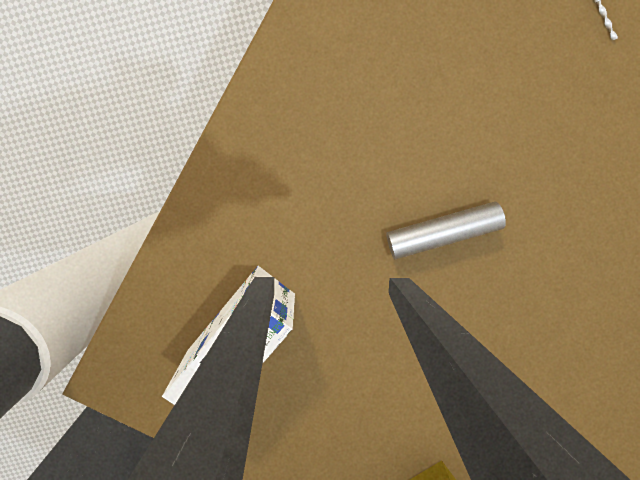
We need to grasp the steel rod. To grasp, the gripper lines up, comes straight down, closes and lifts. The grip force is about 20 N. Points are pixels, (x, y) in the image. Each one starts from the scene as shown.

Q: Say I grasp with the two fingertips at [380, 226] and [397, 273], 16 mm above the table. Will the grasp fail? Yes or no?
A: Yes

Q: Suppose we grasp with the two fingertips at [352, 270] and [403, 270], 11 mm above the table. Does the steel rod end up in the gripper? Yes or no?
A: No

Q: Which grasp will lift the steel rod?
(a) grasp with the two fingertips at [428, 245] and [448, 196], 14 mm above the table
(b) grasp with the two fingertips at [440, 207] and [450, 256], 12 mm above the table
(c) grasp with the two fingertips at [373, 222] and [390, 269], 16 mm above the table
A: (b)

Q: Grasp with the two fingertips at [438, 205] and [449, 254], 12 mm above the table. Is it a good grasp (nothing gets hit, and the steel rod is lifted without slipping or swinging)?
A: Yes.
